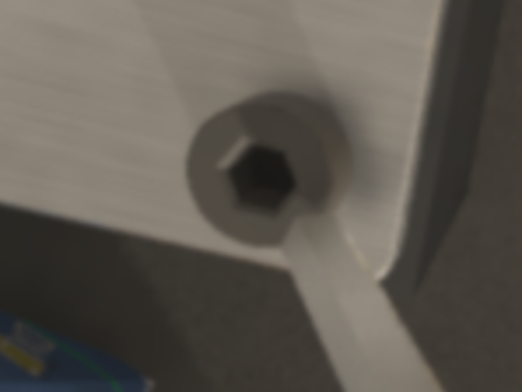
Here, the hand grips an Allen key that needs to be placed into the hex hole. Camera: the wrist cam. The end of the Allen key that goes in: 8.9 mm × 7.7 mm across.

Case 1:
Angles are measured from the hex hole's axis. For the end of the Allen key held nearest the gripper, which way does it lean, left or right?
right
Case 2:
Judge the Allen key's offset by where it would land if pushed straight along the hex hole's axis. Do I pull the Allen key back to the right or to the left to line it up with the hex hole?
left
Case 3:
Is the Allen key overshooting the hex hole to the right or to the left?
right
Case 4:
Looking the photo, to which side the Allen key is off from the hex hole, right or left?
Right
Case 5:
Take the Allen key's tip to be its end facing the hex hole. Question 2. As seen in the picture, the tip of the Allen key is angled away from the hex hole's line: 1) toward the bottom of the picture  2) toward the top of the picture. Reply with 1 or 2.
2
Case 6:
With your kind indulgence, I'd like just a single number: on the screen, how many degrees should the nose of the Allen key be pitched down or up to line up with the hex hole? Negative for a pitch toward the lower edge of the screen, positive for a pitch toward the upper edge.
-6°
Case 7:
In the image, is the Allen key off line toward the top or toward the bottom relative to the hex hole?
Toward the bottom
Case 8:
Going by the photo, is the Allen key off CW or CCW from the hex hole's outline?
It's off 14° CCW.
